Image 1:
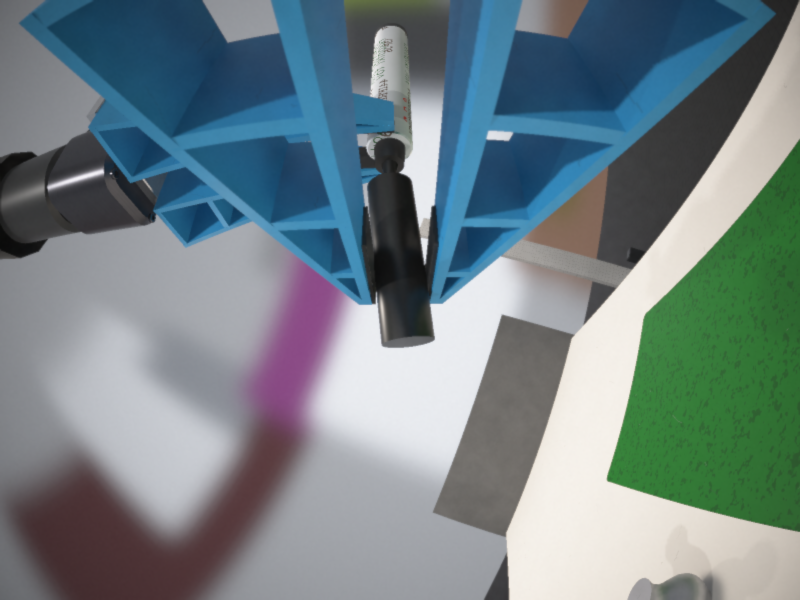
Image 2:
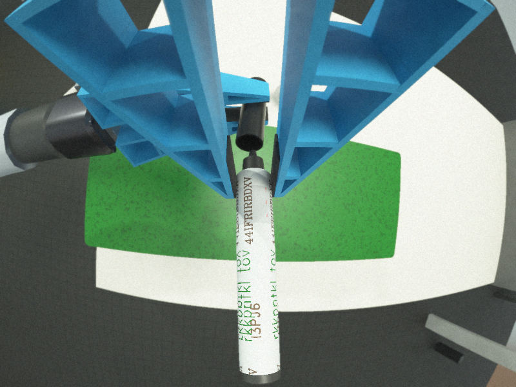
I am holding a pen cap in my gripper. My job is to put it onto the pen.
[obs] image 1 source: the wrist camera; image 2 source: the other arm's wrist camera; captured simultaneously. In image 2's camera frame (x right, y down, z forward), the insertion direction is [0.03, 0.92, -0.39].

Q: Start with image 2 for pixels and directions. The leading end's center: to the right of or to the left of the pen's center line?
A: Left
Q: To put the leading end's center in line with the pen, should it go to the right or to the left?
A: Right
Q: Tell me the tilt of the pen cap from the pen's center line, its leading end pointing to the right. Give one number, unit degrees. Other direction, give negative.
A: -5.9
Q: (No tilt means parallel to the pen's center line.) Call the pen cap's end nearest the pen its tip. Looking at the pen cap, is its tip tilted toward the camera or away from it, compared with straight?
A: toward
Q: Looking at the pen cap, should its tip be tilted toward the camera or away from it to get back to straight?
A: away
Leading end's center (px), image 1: [389, 185]
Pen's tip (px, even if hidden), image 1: [389, 177]
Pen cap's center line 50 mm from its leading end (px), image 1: [405, 320]
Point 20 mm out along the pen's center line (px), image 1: [389, 220]
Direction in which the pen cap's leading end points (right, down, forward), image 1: [-0.11, -0.95, 0.30]
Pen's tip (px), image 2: [252, 151]
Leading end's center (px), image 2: [249, 143]
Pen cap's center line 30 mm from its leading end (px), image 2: [253, 109]
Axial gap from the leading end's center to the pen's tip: 6 mm
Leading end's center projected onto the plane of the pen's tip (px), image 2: [249, 151]
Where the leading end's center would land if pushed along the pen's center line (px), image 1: [389, 173]
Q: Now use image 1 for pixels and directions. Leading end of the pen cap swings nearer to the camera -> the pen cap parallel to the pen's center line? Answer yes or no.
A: No
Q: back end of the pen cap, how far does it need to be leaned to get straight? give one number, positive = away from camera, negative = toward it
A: -5.7°
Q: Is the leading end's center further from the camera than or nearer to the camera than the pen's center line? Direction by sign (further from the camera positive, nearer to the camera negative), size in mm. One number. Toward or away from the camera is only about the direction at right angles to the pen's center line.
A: -2
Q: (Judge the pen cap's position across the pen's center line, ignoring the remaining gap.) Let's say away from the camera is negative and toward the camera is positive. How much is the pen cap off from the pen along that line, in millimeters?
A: +2 mm
